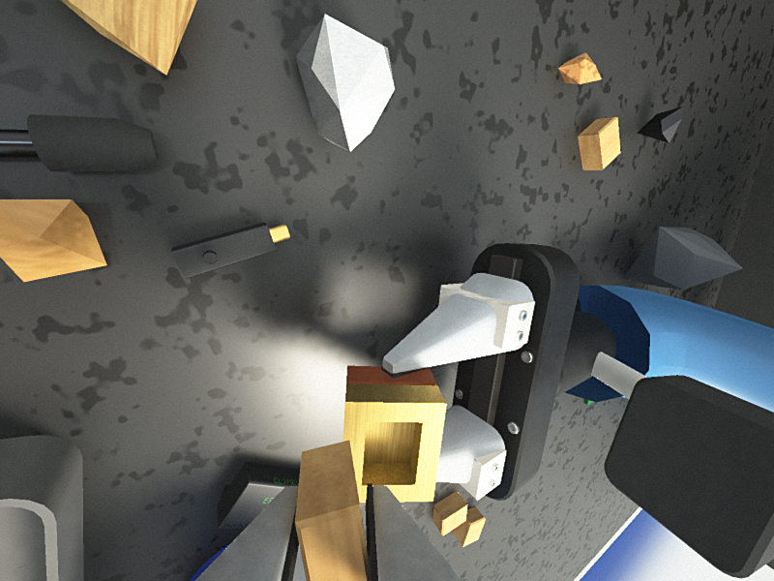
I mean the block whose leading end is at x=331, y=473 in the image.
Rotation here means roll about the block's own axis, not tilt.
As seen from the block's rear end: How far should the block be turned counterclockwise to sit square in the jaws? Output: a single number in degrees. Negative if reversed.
-12
